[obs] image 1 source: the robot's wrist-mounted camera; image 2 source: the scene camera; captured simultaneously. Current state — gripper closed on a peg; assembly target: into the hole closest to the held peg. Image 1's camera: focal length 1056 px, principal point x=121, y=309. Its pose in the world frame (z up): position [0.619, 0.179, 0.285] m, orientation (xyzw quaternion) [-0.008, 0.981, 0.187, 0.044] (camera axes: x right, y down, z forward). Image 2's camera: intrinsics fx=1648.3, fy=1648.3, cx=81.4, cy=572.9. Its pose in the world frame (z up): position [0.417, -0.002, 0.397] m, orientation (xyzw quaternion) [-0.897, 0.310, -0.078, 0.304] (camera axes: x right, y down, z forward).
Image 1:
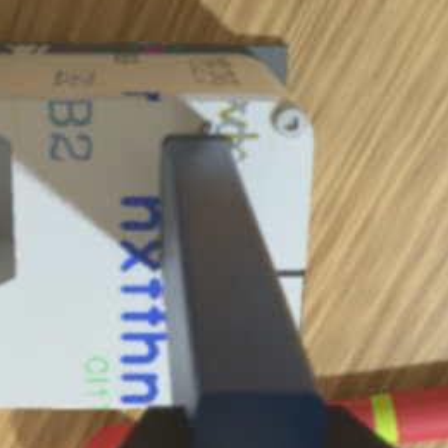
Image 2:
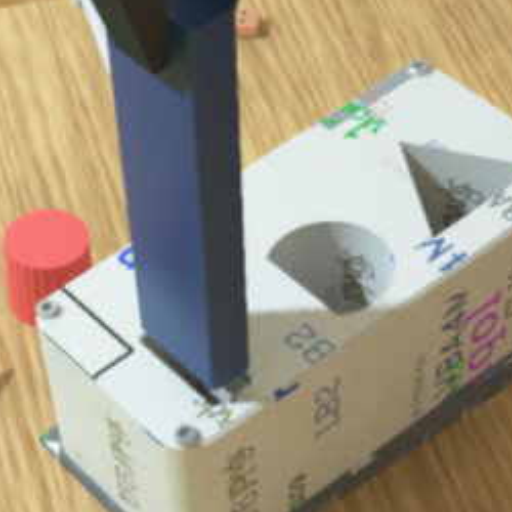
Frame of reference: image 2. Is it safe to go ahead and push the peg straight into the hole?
Yes. It's lined up and straight, so slide it straight in.
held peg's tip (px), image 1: x=195, y=218
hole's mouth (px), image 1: x=194, y=210
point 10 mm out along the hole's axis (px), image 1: x=197, y=224
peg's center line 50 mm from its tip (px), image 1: x=211, y=304
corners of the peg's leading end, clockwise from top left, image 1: x=164, y=140, x=231, y=140, x=225, y=292, x=162, y=291
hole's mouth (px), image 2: x=195, y=358
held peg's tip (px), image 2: x=194, y=345
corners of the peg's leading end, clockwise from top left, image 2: x=137, y=325, x=175, y=300, x=253, y=366, x=214, y=392
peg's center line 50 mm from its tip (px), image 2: x=183, y=211
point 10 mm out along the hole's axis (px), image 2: x=193, y=334
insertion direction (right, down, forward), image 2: [0.12, 0.55, 0.83]
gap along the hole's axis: 5.6 mm
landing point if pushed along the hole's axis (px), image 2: x=195, y=358
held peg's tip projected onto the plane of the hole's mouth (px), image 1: x=194, y=210
